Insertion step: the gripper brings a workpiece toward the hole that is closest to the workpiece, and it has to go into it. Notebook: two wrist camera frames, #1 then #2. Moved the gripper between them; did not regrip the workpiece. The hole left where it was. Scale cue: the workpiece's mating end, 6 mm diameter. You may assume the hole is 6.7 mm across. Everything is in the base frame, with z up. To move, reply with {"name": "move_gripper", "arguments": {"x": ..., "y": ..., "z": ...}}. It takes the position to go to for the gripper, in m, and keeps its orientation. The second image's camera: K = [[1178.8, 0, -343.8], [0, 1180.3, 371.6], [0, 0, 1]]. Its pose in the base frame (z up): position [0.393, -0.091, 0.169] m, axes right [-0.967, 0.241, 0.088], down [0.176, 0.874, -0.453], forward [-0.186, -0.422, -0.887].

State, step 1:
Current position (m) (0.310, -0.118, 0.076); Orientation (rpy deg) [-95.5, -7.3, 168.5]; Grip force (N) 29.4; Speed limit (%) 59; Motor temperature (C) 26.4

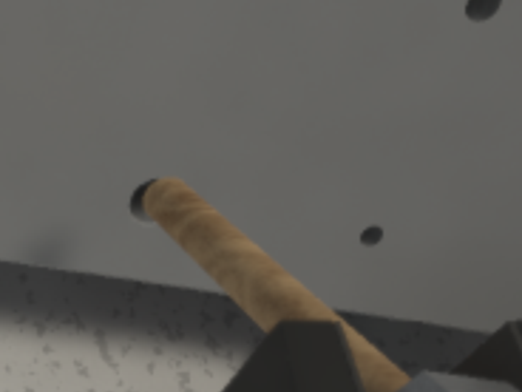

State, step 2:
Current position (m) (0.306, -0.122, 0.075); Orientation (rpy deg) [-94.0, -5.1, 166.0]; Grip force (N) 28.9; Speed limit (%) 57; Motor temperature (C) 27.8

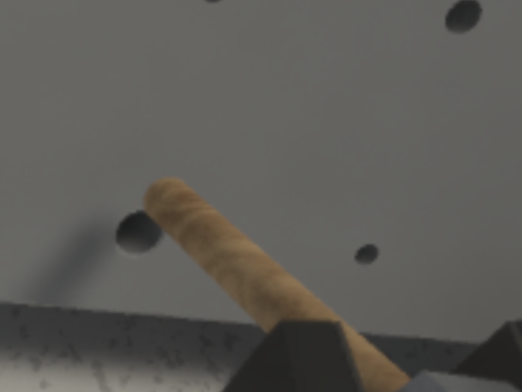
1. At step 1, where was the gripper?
(0.310, -0.118, 0.076)
